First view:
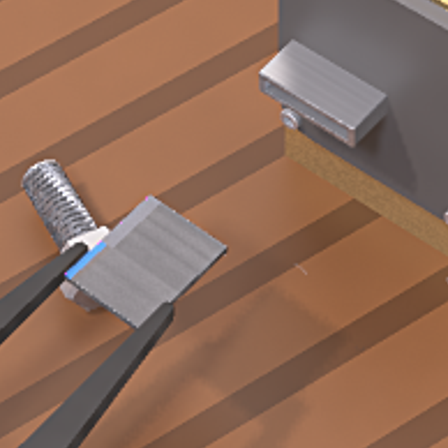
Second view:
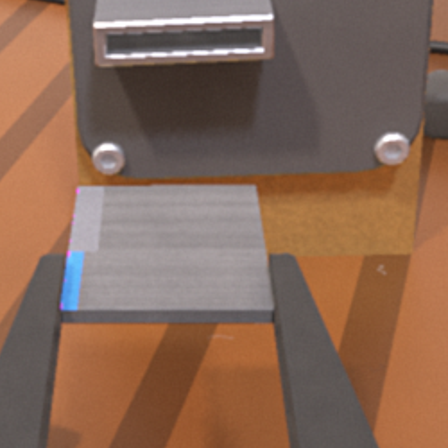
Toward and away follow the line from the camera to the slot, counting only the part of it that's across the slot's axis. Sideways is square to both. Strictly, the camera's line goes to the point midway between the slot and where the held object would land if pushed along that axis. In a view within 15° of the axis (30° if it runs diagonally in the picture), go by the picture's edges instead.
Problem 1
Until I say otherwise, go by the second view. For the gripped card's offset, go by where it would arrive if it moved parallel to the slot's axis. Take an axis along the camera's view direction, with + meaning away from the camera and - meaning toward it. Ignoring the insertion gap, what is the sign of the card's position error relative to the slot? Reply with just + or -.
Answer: +

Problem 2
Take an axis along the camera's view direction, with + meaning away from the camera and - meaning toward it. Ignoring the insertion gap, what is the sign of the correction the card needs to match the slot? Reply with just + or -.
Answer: -

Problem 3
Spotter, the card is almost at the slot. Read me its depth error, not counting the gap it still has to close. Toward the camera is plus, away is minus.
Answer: -5 mm

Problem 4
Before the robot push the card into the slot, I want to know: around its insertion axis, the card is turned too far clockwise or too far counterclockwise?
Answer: Too far clockwise

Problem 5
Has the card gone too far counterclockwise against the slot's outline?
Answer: No

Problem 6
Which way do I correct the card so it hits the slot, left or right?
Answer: right

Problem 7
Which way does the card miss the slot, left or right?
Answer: left

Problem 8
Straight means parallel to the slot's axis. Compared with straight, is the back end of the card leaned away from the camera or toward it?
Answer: Toward the camera
